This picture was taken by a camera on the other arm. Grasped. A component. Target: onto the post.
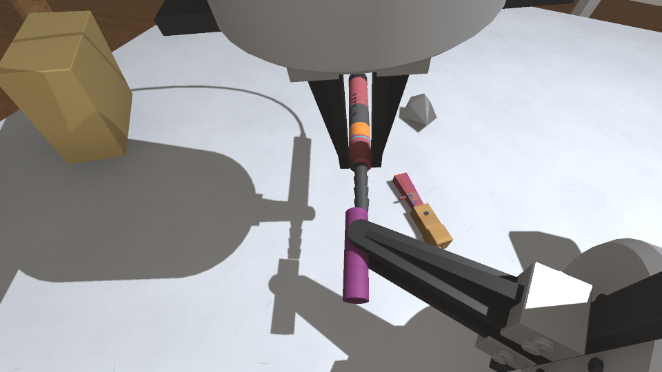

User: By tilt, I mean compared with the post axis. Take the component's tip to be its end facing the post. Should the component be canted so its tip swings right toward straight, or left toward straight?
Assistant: Left
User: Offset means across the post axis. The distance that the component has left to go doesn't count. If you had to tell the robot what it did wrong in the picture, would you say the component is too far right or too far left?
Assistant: I'd say it's too far left.
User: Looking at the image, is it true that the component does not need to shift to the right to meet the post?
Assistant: No
